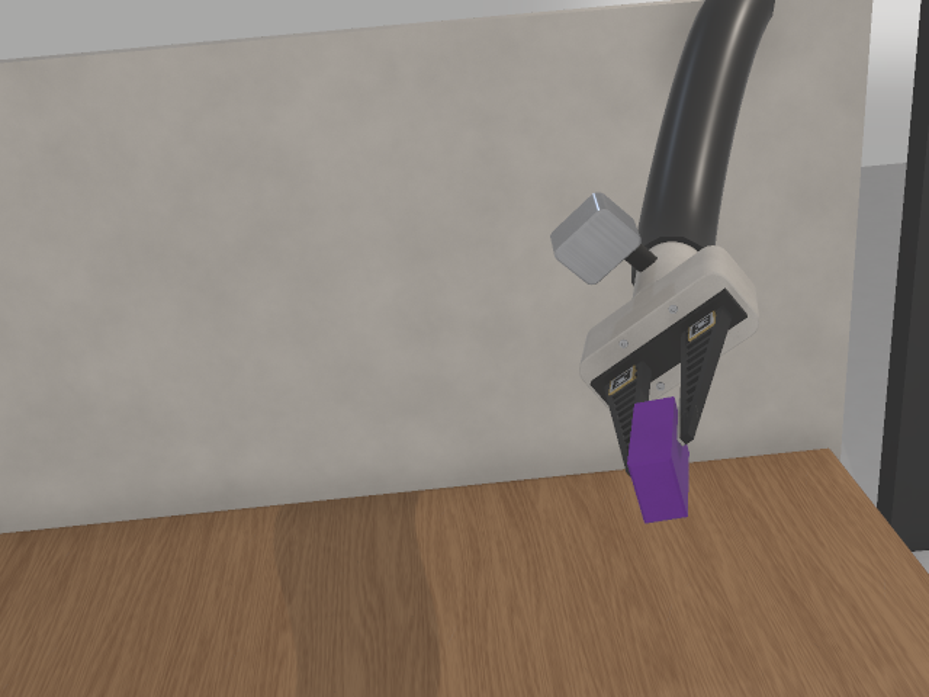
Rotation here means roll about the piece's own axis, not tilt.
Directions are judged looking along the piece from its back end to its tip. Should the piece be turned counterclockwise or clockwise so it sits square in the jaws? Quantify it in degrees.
Clockwise, 24°

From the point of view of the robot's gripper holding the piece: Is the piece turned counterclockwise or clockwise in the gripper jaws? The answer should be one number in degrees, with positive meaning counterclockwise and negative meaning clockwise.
24

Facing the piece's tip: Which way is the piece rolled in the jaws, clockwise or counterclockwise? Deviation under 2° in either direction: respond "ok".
Clockwise
